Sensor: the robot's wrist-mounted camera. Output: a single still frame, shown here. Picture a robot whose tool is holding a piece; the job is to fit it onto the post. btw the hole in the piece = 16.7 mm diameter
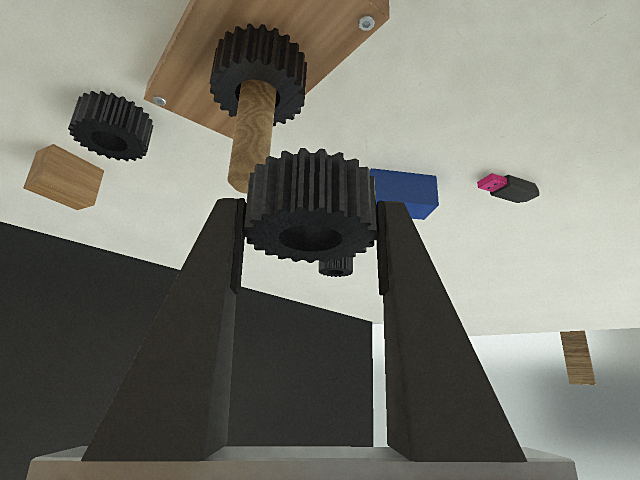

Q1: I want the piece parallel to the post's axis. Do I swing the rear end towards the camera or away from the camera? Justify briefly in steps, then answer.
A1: Leading end at [312, 187]
10 mm back along its center line: [311, 219]
If it were straight, that would be at [310, 220]
The difference has a component of 0.8 px towards the camera
At about 1.57 px/mm, that's 0.8 / 1.57 = 0.5 mm
Its rear end leans asin(0.5 / 10) = 3° that way, so its leading end points away from the camera
Answer: away
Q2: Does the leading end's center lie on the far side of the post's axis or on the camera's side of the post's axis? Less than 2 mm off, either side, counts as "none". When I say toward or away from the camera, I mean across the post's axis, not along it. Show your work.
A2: Leading end at [312, 187], post at [246, 187]
Gap along the axis ≈ 9.5 mm
Pushed straight on, it lands at [313, 158]
Its miss has a component of 36.3 px towards the camera
Scale that way ≈ 1.65 px/mm
Offset = 36.3 / 1.65 = 22.0 mm
Answer: camera's side
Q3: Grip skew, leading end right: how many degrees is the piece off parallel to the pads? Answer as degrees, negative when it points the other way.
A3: +1
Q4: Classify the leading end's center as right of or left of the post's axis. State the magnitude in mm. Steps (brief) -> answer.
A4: Leading end at [312, 187], post at [246, 187]
Gap along the axis ≈ 9.5 mm
Pushed straight on, it lands at [313, 158]
Its miss has a component of 63.6 px right
Scale that way ≈ 3.23 px/mm
Offset = 63.6 / 3.23 = 19.7 mm
Answer: 19.7 mm right
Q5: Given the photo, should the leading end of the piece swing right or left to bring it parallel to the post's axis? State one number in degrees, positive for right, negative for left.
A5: +1
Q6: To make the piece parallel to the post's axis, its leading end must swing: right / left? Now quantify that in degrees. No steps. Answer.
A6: 1° right
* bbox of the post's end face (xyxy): [232, 180, 260, 193]
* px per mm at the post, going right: 3.0
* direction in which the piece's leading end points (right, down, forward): [0.01, -0.91, 0.41]
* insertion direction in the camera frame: [0.04, -0.93, 0.36]
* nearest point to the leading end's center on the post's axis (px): [243, 213]
